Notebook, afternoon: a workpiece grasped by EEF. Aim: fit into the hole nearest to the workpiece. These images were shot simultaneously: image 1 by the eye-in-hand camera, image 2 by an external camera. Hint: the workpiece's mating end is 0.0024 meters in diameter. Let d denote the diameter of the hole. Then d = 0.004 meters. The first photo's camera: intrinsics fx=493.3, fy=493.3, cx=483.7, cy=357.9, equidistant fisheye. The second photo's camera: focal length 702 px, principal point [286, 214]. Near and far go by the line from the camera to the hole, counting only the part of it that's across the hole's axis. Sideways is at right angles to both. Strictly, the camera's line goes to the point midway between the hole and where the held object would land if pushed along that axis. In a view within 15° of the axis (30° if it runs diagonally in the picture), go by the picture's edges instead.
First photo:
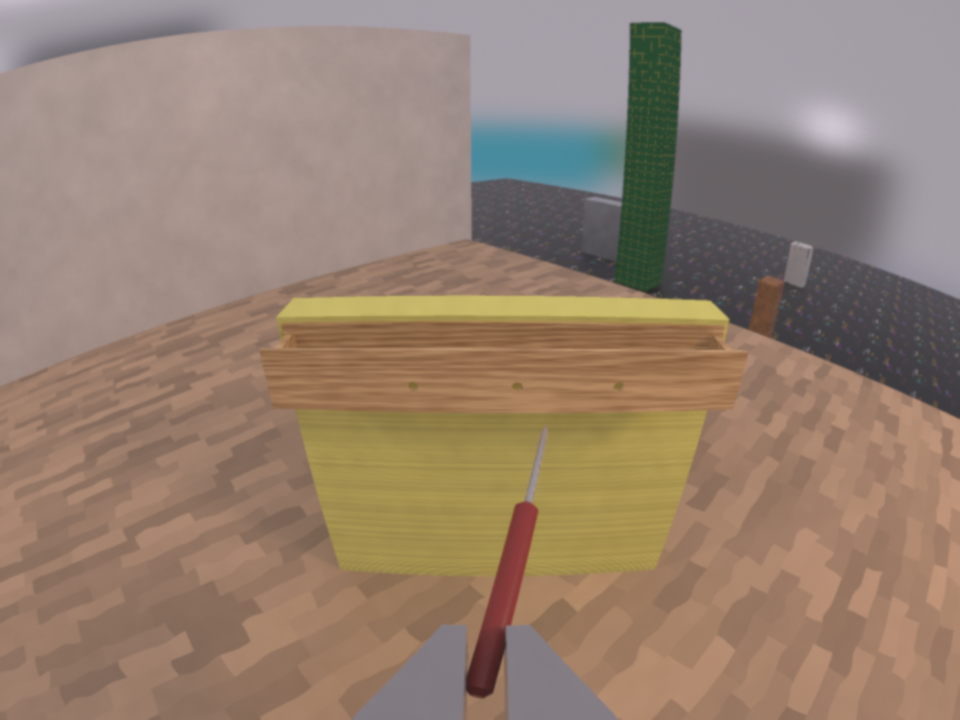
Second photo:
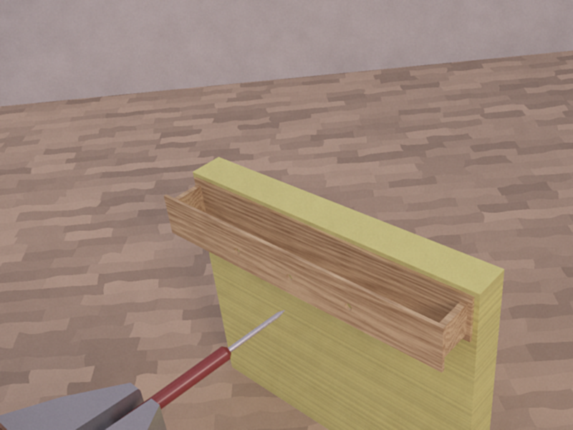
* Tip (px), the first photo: [546, 425]
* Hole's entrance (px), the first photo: [517, 387]
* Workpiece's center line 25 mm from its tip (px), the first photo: [531, 487]
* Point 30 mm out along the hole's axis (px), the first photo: [522, 441]
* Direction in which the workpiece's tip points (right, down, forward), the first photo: [0.25, -0.63, 0.74]
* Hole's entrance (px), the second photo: [289, 277]
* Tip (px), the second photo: [284, 310]
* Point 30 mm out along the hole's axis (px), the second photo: [244, 311]
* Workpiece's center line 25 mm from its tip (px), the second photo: [240, 342]
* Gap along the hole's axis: 1.38 cm
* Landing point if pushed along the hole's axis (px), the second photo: [304, 294]
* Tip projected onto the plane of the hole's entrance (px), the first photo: [542, 401]
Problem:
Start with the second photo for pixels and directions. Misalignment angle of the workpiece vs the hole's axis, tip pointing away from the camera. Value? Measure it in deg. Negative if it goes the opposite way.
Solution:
-18
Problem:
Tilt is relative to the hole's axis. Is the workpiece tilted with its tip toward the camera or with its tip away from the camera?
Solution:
It's tilted 18° with its tip toward the camera.
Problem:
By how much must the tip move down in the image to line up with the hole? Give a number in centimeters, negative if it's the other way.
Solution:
-1.07
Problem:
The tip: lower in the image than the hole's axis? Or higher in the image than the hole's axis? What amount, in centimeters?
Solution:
1.07 cm lower
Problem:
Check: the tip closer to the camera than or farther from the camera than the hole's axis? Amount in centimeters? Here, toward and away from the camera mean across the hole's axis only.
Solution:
0.15 cm closer
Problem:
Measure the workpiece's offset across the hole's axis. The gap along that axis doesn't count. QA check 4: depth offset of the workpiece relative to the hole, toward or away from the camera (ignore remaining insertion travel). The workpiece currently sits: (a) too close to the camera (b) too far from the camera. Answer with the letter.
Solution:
a
